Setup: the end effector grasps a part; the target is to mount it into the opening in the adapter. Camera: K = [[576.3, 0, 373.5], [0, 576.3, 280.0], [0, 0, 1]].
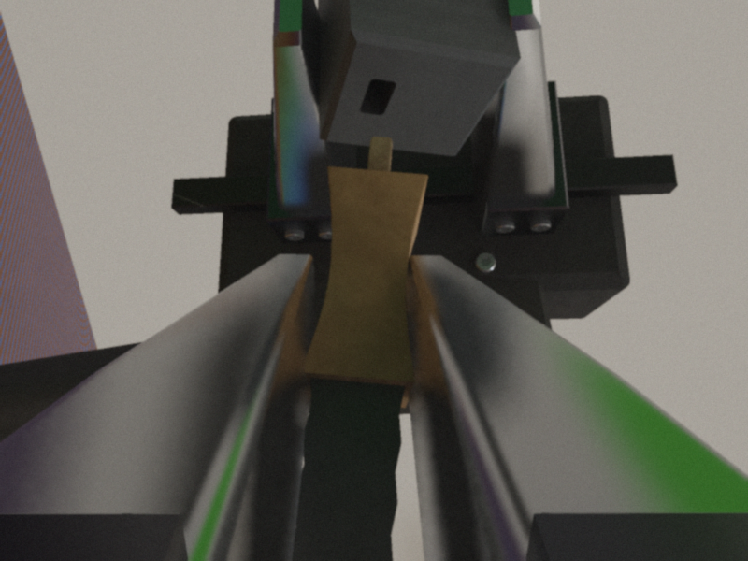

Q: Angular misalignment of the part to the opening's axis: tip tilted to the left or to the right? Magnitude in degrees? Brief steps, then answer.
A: Tip at (381, 149)
30 mm back along its center line: (360, 361)
If it were straight, that would be at (393, 362)
The difference has a component of 32.6 px to the left
At about 8.45 px/mm, that's 32.6 / 8.45 = 3.9 mm
Its tail end leans asin(3.9 / 30) = 7° that way, so its tip points to the right
Final answer: right, 7 degrees
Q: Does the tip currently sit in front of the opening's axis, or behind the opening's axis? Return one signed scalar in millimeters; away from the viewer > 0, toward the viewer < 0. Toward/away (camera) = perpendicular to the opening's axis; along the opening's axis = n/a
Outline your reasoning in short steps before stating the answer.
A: Tip at (381, 149), opening at (377, 97)
Gap along the axis ≈ 9.0 mm
Pushed straight in, it lands at (378, 96)
Its miss has a component of 0.9 px toward the viewer
Scale that way ≈ 4.67 px/mm
Offset = 0.9 / 4.67 = 0.2 mm
Final answer: -0.2
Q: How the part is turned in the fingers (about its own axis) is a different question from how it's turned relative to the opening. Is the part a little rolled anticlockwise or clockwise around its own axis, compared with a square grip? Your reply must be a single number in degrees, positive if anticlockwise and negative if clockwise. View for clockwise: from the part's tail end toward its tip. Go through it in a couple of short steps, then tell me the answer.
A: Across its tip, its midline runs from (372, 148) to (390, 150)
Square in the fingers, that would run from (372, 148) to (390, 150)
So it's rolled about 0°
Final answer: 0
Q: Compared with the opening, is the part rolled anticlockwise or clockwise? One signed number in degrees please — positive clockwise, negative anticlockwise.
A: -14
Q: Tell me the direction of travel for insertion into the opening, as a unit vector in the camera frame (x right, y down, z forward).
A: [-0.04, -0.92, 0.38]
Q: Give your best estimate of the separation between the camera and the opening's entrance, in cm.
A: 8.7 cm
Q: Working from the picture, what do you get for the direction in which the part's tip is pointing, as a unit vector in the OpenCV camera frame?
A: [0.08, -0.92, 0.37]
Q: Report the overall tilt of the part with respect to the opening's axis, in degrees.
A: 7 degrees
